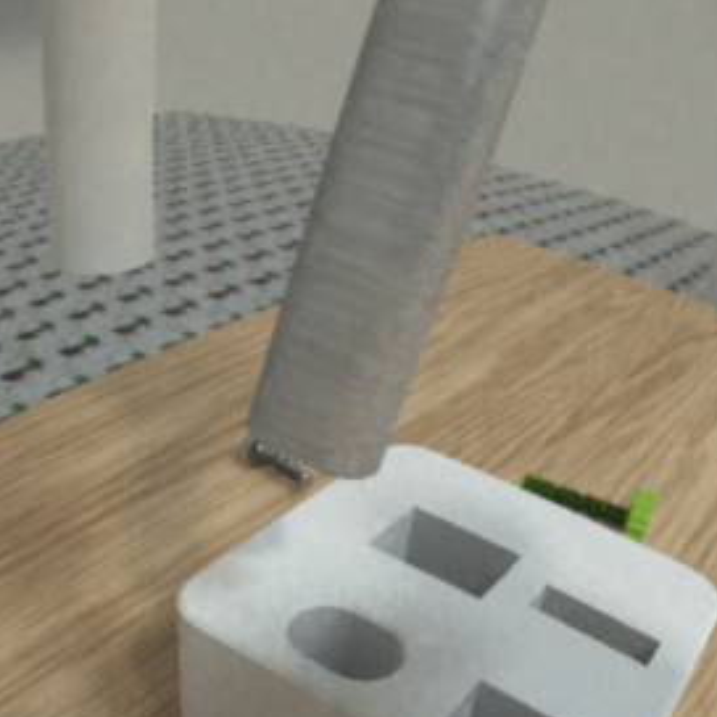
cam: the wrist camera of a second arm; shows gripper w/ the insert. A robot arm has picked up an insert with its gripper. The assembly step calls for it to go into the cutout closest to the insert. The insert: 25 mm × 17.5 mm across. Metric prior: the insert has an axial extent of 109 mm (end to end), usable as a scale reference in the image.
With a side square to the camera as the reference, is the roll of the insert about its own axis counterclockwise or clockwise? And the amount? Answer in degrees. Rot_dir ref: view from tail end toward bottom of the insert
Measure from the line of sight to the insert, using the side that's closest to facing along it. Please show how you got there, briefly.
Across its bottom, its midline runs from (257, 425) to (366, 477)
Square to the camera, that would run from (249, 431) to (371, 471)
So it's rolled about 22° clockwise
Final answer: Clockwise, 22°
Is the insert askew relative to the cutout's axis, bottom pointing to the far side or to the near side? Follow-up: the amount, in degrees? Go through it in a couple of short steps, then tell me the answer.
If it were straight, the insert would be seen about 61° from end-on
It's seen about 71° from end-on
Its tail end leans 71 - 61 = 10° to the far side, so its bottom points to the near side
Final answer: Near side, 10°
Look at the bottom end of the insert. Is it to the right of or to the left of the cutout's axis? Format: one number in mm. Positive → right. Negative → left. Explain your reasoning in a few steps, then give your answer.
Bottom at (310, 450), cutout at (345, 638)
Gap along the axis ≈ 41.1 mm
Pushed straight in, it lands at (296, 629)
Its miss has a component of 50.2 px left
Scale that way ≈ 4.97 px/mm
Offset = 50.2 / 4.97 = 10.1 mm
Final answer: -10.1
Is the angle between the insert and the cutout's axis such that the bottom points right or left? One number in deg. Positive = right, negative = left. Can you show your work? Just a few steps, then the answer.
Bottom at (310, 450)
50 mm back along its center line: (402, 174)
If it were straight, that would be at (330, 165)
The difference has a component of 72.3 px right
At about 6.63 px/mm, that's 72.3 / 6.63 = 10.9 mm
Its tail end leans asin(10.9 / 50) = 13° that way, so its bottom points left
Final answer: -13
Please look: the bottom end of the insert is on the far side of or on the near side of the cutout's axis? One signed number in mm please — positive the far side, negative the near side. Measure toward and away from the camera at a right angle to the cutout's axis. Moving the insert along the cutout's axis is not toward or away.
1.1
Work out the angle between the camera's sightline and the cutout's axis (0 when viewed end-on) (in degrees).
49°
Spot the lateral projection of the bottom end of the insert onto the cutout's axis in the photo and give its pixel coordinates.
(368, 460)
